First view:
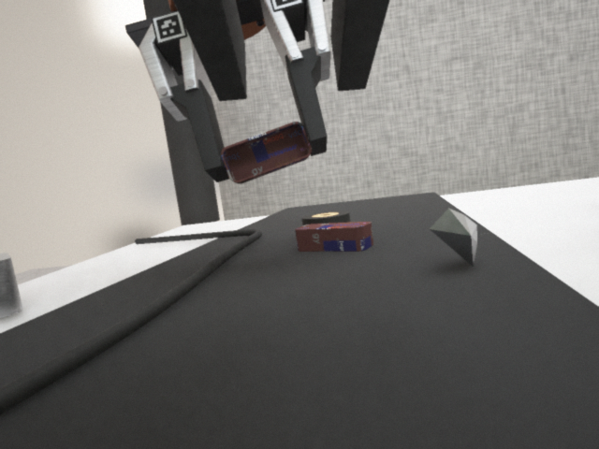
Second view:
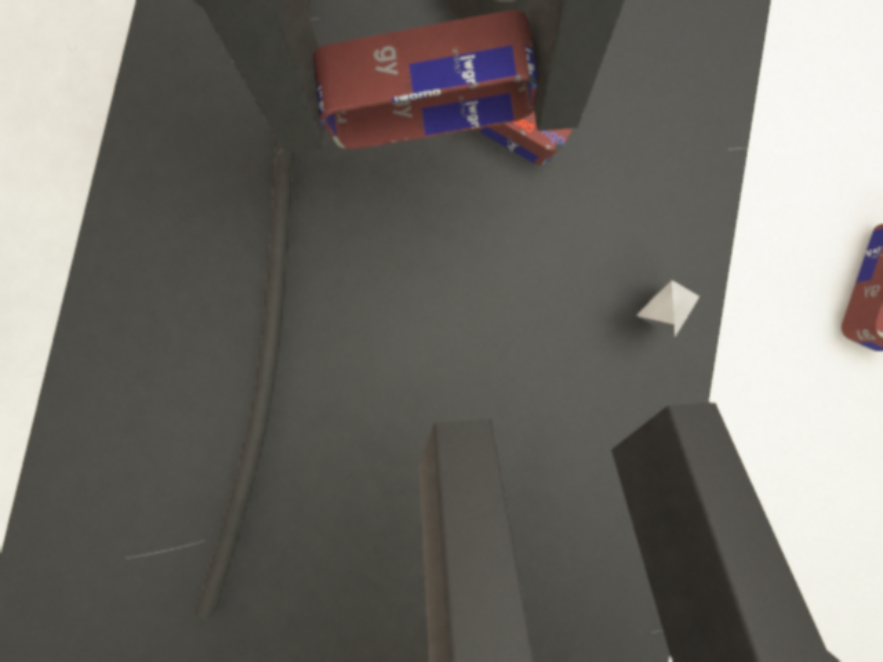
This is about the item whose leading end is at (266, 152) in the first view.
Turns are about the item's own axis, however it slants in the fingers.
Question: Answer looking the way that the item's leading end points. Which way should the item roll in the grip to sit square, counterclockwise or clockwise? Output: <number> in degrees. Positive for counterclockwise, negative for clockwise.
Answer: 4.9
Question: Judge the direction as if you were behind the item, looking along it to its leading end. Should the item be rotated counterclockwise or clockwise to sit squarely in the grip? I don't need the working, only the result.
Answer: Counterclockwise
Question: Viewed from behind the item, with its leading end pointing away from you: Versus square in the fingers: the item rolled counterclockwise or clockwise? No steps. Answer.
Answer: Clockwise
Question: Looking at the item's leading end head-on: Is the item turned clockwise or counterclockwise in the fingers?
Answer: Counterclockwise
